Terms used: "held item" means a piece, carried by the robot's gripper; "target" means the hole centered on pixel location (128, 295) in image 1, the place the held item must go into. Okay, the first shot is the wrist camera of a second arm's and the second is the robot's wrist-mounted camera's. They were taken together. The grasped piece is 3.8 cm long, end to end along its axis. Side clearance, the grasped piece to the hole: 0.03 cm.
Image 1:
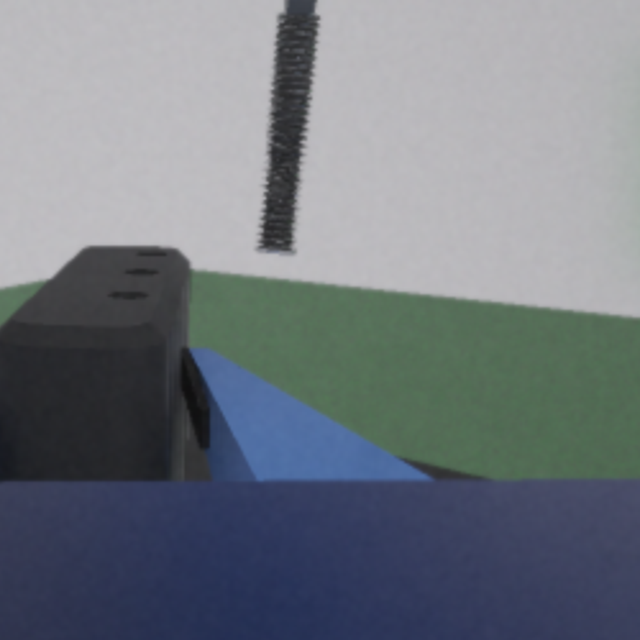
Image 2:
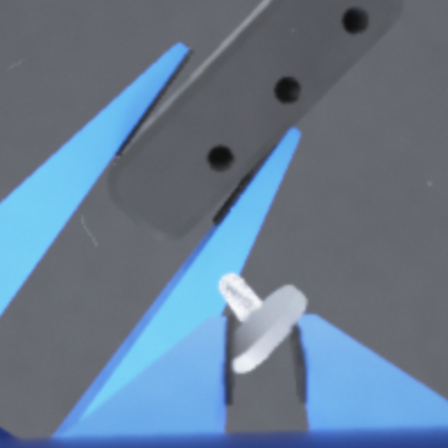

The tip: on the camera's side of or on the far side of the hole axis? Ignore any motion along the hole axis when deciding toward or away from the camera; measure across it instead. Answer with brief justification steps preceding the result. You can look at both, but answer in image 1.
Tip at [275, 252], hole at [128, 295]
Gap along the axis ≈ 8.4 mm
Pushed straight in, it lands at [272, 325]
Its miss has a component of 26.5 px towards the camera
Scale that way ≈ 1.57 px/mm
Offset = 26.5 / 1.57 = 16.9 mm
Answer: Camera's side

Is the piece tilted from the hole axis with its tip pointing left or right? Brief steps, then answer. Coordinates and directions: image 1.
Tip at [275, 252]
20 mm back along its center line: [293, 75]
If it were straight, that would be at [281, 73]
The difference has a component of 13.1 px right
At about 9.12 px/mm, that's 13.1 / 9.12 = 1.4 mm
Its rear end leans asin(1.4 / 20) = 4° that way, so its tip points left
Answer: Left

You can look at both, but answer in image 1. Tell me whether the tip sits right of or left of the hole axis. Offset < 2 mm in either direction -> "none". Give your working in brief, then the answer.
Tip at [275, 252], hole at [128, 295]
Gap along the axis ≈ 8.4 mm
Pushed straight in, it lands at [272, 325]
Its miss has a component of 144.0 px right
Scale that way ≈ 8.09 px/mm
Offset = 144.0 / 8.09 = 17.8 mm
Answer: Right

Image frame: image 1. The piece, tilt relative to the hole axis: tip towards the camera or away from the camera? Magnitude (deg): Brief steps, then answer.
If it were straight, the piece would be seen about 82° from end-on
It's seen about 87° from end-on
Its rear end leans 87 - 82 = 5° away from the camera, so its tip points towards the camera
Answer: 5° towards
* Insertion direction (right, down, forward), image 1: [0.00, 0.99, 0.17]
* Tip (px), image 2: [231, 285]
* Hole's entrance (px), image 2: [220, 158]
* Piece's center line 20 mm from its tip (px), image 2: [250, 310]
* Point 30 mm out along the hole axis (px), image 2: [230, 176]
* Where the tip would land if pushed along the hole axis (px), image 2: [228, 275]
